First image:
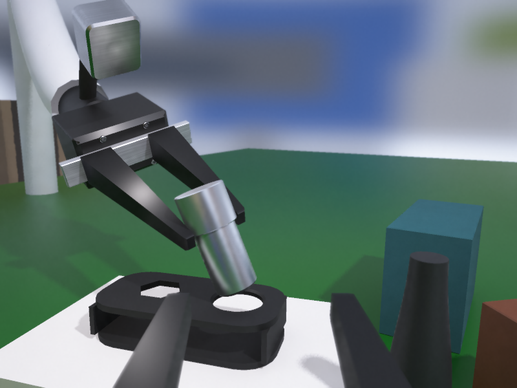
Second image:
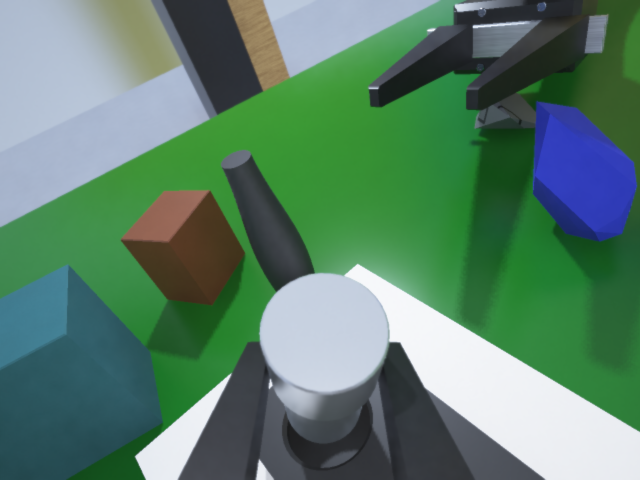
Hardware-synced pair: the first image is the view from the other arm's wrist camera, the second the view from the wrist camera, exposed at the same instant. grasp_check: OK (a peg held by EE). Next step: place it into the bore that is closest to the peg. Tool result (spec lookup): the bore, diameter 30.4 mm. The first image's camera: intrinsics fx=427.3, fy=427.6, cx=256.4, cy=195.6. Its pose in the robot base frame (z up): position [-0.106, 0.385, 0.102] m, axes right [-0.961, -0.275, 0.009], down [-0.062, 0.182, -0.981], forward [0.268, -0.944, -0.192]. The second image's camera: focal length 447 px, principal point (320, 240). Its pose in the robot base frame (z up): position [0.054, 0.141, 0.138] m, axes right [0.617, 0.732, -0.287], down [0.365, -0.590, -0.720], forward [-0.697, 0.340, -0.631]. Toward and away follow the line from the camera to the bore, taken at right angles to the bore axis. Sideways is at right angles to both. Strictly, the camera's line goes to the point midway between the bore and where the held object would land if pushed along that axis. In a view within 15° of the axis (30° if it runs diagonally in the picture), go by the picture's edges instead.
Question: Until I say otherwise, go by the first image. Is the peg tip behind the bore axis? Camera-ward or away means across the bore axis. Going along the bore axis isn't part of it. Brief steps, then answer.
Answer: The first image: leading end at (237, 287), bore at (237, 298)
The second image: leading end at (323, 404), bore at (326, 420)
Let g be the gap along the axis, d the offset away from the first image's camera, and s the offset to the right in the first image
s ≈ -0.2 mm
In the first image it looks 6.6 mm out along the axis: 0.91 g + 0.42 d = 6.6
In the second image it looks 1.9 mm across the axis (right is positive): -0.86 d - 0.5 s = 1.9
Solving: g = 8.2 mm, d = -2.1 mm
Answer: no
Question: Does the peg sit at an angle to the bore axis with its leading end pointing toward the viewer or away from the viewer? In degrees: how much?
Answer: 3 degrees toward
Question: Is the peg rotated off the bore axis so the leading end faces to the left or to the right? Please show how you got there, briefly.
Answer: Leading end at (237, 287)
50 mm back along its center line: (206, 209)
If it were straight, that would be at (237, 204)
The difference has a component of 31.6 px to the left
At about 1.76 px/mm, that's 31.6 / 1.76 = 18.0 mm
Its back end leans asin(18.0 / 50) = 21° that way, so its leading end points to the right
Answer: right
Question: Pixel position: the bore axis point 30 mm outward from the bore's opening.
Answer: (238, 251)
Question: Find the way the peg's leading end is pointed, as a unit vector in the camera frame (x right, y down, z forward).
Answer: [0.35, 0.92, 0.14]
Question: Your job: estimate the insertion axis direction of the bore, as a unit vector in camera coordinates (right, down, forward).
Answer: [-0.01, 0.98, 0.19]
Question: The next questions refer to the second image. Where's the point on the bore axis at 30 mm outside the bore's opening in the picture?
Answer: (299, 375)
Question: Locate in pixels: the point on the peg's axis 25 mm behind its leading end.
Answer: (323, 380)
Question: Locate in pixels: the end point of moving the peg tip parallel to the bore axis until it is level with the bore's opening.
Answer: (329, 415)
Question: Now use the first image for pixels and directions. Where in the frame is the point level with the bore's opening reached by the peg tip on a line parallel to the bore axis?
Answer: (237, 300)
